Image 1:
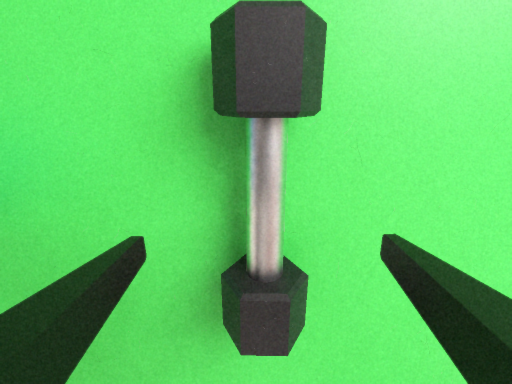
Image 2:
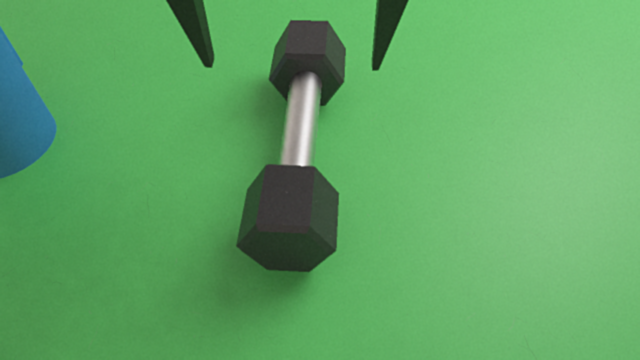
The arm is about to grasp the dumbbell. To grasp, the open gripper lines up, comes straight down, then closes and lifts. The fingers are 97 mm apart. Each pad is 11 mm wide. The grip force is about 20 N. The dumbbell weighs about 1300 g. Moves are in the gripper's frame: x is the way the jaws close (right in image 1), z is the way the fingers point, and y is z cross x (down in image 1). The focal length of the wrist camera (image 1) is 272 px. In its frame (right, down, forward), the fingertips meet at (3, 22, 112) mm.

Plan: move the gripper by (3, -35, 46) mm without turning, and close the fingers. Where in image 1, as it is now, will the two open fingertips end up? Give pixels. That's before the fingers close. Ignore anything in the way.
(176, 144) and (358, 141)

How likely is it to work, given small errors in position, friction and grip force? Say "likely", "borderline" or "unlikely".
unlikely
